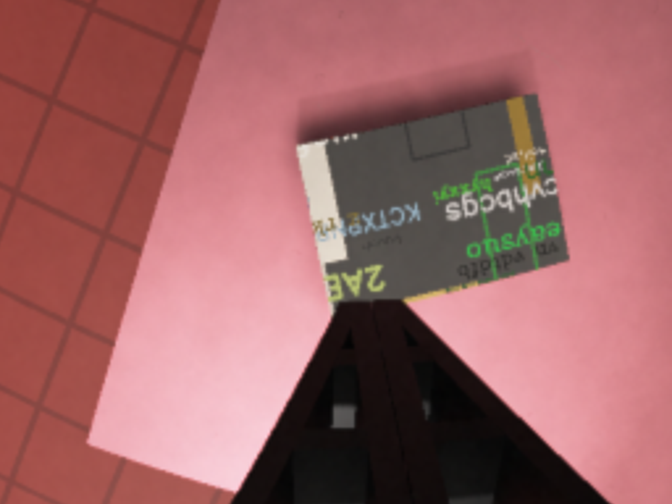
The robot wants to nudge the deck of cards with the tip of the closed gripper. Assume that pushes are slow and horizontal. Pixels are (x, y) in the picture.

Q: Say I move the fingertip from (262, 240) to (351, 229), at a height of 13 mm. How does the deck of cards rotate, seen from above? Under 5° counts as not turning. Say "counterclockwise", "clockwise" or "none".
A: none
